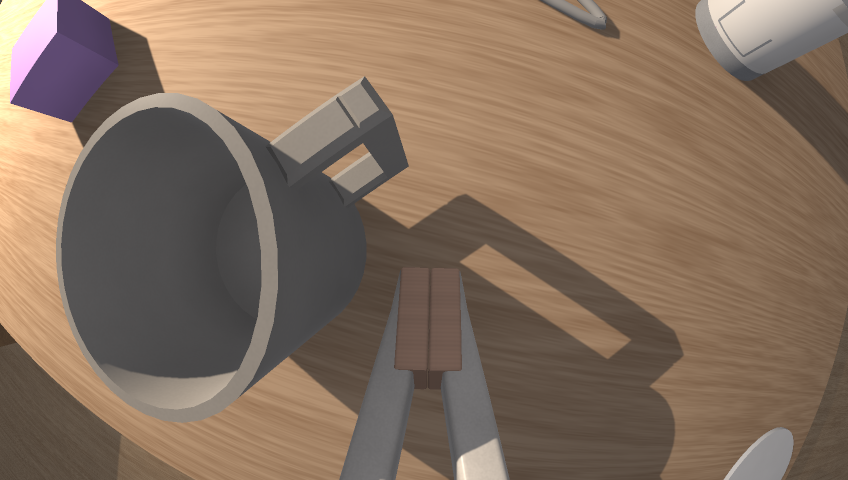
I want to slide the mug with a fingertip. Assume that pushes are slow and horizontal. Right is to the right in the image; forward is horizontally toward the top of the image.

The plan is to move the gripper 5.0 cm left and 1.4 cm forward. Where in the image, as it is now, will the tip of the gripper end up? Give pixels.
[299, 247]

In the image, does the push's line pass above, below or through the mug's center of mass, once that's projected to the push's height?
Through it

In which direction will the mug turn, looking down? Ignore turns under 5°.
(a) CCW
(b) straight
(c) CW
b

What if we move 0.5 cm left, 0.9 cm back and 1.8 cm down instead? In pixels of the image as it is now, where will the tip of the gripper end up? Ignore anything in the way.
[419, 300]
